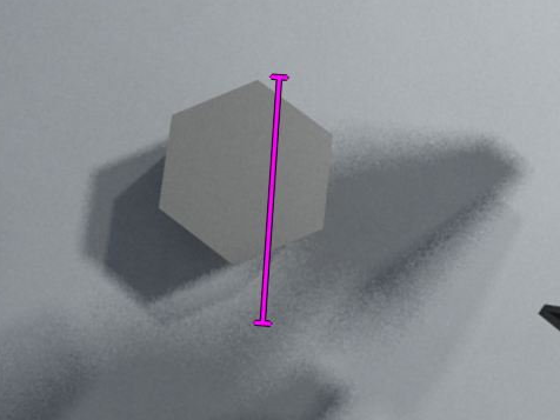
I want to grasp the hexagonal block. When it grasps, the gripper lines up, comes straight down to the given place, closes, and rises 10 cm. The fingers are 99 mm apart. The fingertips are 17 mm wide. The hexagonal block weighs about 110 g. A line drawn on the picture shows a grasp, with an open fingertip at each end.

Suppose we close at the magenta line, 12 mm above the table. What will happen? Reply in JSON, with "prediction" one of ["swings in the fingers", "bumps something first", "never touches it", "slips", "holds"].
{"prediction": "holds"}
